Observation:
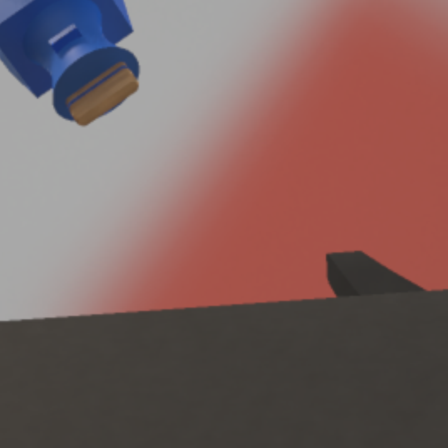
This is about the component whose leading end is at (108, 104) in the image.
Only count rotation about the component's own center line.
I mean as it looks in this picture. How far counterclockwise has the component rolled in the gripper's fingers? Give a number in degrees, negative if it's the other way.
6

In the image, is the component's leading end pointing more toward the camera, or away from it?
Toward

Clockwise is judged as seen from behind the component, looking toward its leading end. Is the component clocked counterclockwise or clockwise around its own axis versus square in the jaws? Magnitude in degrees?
Clockwise, 6 degrees

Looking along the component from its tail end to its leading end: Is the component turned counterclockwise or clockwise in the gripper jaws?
Clockwise
